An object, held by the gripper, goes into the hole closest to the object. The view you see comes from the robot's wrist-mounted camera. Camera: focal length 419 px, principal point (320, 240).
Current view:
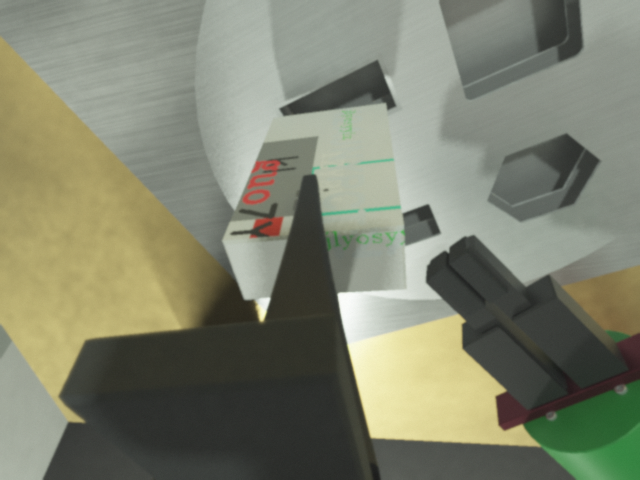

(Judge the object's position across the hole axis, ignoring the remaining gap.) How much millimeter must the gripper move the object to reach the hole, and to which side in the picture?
2.8 mm to the right
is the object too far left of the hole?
yes
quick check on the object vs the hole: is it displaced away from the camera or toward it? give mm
away from the camera, 4.1 mm
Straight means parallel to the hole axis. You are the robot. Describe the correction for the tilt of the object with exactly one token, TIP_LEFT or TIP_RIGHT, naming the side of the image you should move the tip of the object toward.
TIP_LEFT
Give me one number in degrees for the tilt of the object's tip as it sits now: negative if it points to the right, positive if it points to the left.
-3°
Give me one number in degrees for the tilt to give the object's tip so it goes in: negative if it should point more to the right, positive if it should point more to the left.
+3°
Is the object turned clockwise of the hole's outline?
Yes.
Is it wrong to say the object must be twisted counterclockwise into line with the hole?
No
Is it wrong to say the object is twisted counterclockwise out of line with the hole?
Yes
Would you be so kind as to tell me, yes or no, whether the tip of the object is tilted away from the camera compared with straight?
Yes
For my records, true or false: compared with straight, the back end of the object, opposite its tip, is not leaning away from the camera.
True
